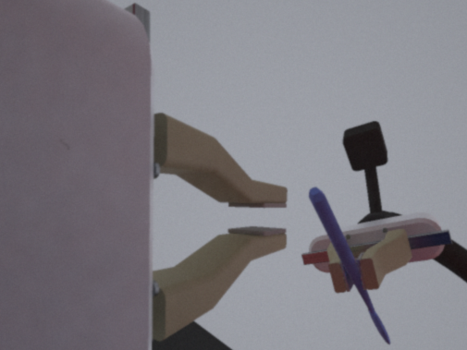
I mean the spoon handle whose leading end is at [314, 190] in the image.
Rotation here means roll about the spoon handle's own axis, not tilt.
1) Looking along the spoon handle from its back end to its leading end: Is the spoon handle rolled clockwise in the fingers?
Yes

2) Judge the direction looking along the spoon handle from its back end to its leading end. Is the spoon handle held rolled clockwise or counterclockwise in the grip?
Clockwise

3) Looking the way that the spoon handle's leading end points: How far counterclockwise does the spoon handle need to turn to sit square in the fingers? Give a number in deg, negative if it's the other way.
27
